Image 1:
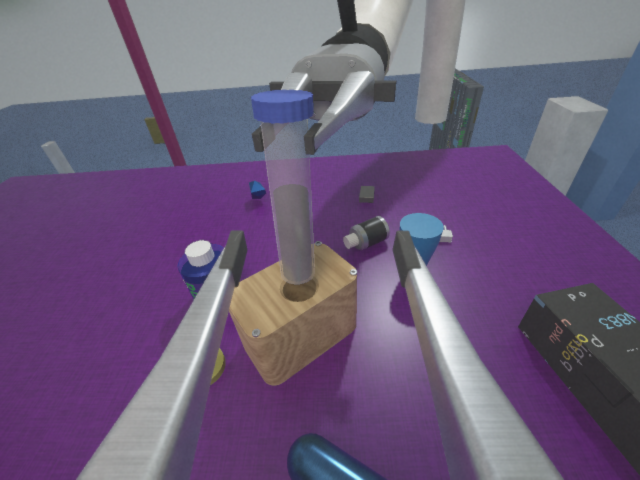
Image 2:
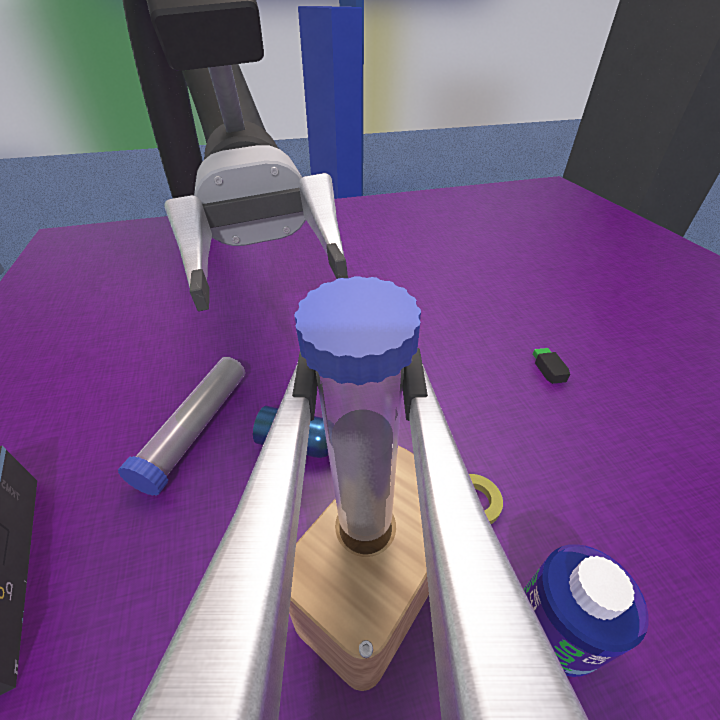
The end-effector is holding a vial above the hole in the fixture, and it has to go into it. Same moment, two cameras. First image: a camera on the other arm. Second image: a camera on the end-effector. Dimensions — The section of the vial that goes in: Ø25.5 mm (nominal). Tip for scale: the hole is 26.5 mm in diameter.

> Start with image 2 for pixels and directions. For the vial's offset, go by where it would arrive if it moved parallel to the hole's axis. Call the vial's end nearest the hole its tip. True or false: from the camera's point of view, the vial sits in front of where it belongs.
True
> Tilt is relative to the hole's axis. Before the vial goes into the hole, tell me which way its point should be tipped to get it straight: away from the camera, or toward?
Toward
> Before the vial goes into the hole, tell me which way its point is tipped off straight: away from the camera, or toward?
Away
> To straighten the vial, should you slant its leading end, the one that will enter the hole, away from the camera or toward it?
toward
